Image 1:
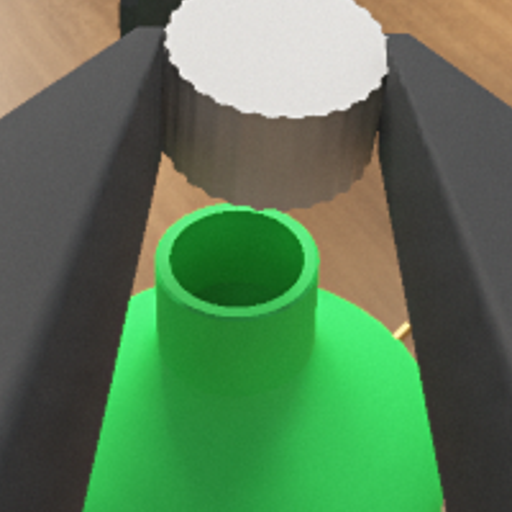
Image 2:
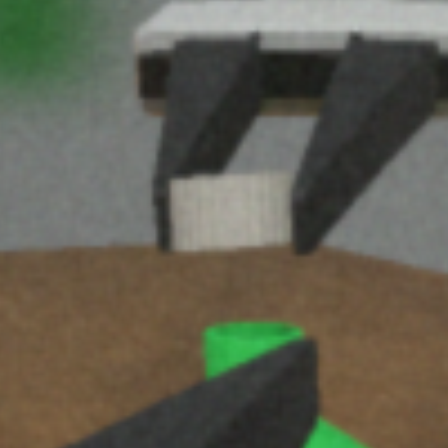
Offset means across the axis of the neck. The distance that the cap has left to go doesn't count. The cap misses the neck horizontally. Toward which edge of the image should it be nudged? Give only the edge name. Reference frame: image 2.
right
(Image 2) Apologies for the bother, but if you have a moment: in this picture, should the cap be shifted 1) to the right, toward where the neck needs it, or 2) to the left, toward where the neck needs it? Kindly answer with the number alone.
1
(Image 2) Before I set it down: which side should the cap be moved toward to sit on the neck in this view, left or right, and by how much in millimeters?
Right, 4.1 millimeters
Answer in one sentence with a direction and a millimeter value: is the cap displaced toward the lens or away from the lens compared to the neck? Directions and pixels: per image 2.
It is displaced 1.9 mm toward the lens.
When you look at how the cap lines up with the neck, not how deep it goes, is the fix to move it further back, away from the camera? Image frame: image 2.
Yes
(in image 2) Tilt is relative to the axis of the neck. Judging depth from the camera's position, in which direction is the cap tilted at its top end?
Away from the camera's position
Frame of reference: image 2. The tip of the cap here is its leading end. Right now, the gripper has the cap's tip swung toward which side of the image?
Right
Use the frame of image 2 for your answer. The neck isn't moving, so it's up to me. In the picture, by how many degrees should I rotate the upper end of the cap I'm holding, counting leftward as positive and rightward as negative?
-4°
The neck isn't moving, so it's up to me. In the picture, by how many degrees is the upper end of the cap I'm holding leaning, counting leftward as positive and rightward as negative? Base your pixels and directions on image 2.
4°
